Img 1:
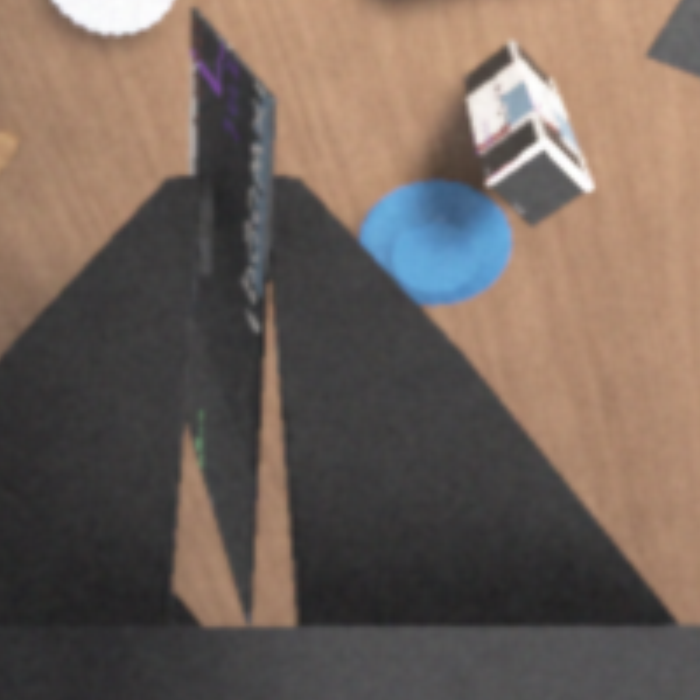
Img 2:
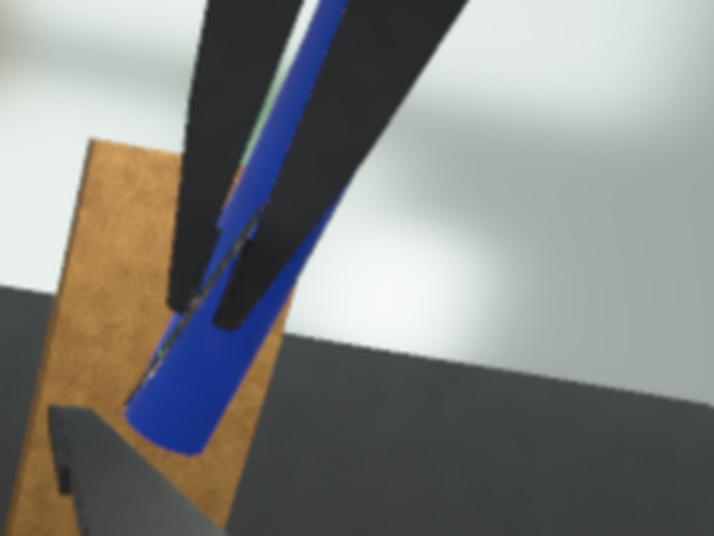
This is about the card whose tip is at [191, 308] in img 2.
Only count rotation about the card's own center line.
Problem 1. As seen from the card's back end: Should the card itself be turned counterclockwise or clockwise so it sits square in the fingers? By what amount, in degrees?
clockwise, 13°

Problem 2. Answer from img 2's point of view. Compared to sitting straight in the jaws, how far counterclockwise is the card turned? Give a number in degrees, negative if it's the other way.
-13

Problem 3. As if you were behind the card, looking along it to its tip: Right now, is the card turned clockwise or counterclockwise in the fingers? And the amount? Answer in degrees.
counterclockwise, 13°

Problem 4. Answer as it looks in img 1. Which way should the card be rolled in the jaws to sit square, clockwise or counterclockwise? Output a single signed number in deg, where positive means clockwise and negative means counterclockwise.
13
